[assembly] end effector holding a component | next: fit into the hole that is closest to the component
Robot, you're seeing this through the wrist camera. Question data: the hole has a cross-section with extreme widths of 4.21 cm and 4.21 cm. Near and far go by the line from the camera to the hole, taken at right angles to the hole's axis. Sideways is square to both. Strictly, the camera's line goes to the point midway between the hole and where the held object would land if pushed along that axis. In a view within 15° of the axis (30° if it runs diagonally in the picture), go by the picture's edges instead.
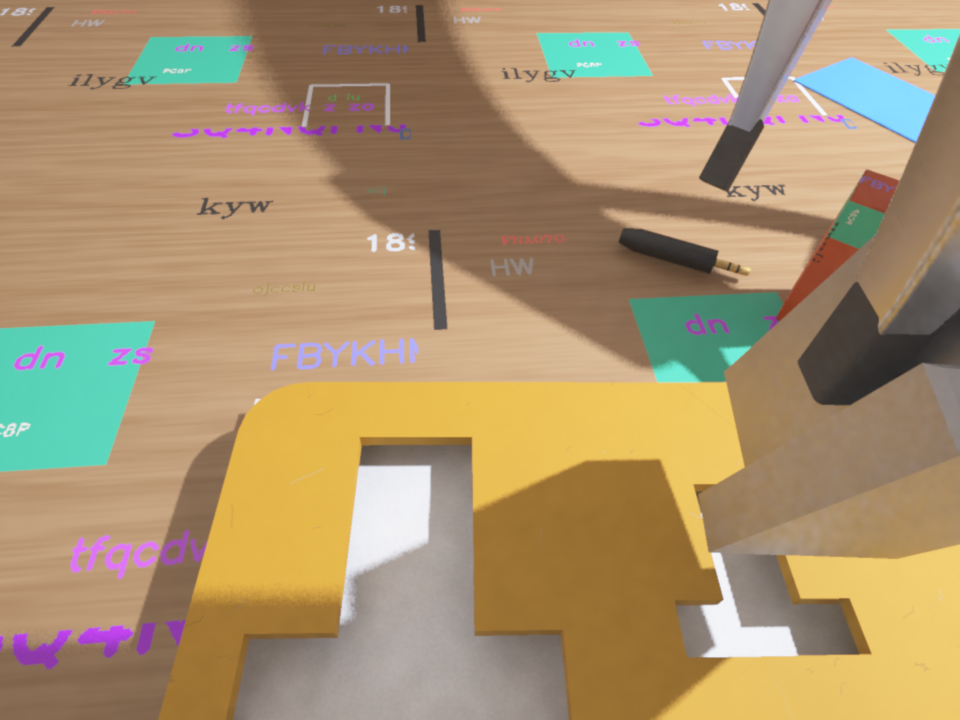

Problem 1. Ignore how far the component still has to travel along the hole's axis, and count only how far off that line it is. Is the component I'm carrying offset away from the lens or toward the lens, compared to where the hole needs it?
It's offset away from the lens.
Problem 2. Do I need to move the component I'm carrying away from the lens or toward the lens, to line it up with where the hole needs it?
I need to move it toward the lens.
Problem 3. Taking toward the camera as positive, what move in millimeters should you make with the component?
7.5 mm
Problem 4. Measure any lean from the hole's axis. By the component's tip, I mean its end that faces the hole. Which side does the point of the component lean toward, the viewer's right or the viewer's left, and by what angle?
The viewer's left, 12°
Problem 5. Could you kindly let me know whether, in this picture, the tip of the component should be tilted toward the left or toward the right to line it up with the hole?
The tip should be tilted toward the right.
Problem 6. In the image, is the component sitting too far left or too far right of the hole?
Left
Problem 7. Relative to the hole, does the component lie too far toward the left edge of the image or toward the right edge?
It lies too far toward the left edge.
